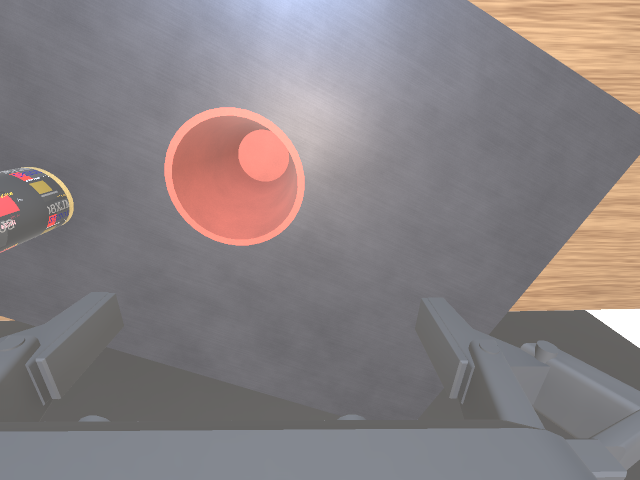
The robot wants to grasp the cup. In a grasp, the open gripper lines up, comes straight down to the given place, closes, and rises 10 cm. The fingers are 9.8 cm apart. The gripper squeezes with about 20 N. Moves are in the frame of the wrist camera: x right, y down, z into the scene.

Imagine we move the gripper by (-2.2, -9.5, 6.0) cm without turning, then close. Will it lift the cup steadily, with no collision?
No

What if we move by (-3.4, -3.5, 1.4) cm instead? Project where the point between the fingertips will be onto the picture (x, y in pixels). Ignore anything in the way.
(188, 209)

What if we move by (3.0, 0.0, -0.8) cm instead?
(365, 317)

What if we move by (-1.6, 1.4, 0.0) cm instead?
(226, 352)

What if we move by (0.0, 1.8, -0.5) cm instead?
(270, 371)
